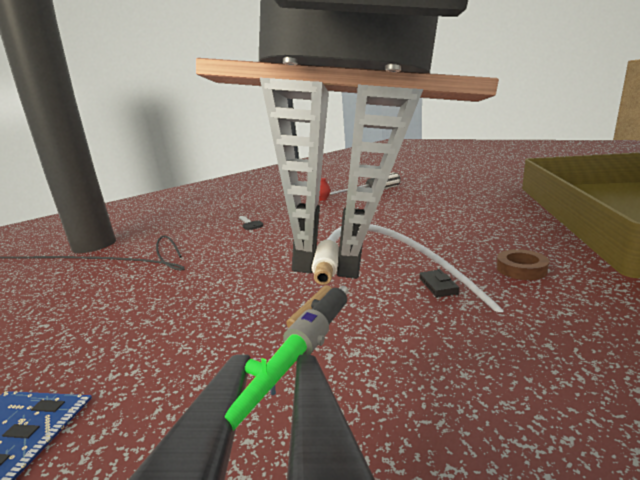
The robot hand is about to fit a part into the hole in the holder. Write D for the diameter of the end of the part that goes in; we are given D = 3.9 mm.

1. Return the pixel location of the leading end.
(343, 289)
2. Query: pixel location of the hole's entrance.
(322, 277)
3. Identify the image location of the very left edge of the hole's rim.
(317, 276)
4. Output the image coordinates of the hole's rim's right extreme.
(328, 278)
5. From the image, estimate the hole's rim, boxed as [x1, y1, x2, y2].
[317, 272, 328, 282]
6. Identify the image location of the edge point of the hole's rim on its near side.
(323, 272)
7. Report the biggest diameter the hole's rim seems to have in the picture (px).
11 px
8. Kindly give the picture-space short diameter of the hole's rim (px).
10 px
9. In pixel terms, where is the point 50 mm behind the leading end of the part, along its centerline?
(267, 377)
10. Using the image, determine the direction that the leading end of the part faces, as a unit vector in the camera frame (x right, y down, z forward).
[0.46, -0.36, 0.81]
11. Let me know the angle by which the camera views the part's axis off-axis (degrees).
39 degrees
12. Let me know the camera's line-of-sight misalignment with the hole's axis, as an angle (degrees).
32 degrees
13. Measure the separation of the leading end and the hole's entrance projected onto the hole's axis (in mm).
2 mm
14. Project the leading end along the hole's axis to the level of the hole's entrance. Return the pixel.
(344, 287)
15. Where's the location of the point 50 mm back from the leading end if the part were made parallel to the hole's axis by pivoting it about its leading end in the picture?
(334, 397)
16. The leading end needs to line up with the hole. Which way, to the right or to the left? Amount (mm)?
left, 9 mm
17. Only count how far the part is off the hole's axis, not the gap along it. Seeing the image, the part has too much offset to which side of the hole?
The right
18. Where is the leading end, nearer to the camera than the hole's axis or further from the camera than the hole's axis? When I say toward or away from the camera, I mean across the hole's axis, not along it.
further
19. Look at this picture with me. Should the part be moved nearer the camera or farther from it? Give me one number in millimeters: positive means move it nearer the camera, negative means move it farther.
+3 mm
